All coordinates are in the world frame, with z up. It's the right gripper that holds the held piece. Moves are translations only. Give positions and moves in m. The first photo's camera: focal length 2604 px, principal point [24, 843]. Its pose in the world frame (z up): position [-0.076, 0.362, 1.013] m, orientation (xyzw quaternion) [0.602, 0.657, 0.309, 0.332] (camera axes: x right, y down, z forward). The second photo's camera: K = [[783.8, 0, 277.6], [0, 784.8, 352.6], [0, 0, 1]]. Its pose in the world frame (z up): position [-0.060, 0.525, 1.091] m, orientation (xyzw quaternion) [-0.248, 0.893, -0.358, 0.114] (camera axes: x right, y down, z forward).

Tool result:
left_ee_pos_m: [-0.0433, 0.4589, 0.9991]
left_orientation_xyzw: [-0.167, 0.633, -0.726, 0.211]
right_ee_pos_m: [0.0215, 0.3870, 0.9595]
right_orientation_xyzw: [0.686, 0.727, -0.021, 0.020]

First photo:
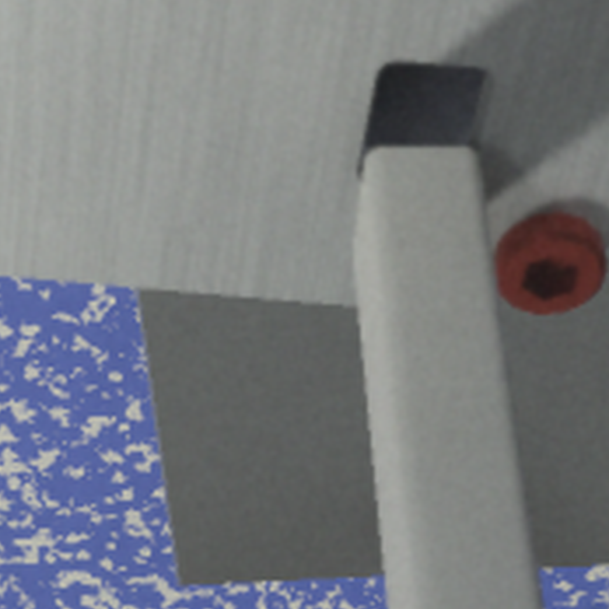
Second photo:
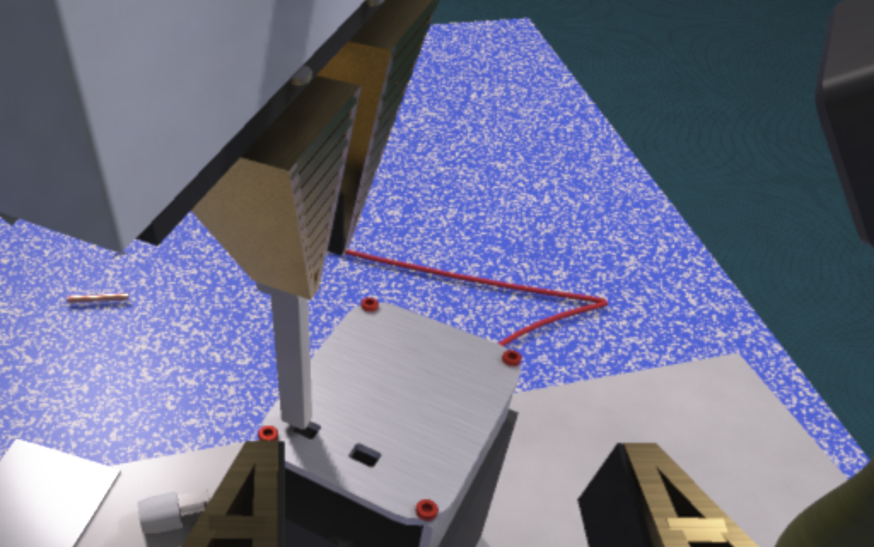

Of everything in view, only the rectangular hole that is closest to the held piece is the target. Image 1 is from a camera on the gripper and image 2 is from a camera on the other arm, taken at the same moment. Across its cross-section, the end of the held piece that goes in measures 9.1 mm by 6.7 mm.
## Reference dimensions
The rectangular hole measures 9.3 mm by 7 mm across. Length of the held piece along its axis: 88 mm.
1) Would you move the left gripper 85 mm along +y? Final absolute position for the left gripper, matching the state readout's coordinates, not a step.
[-0.0433, 0.5439, 0.9991]
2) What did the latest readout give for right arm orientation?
[0.686, 0.727, -0.021, 0.020]
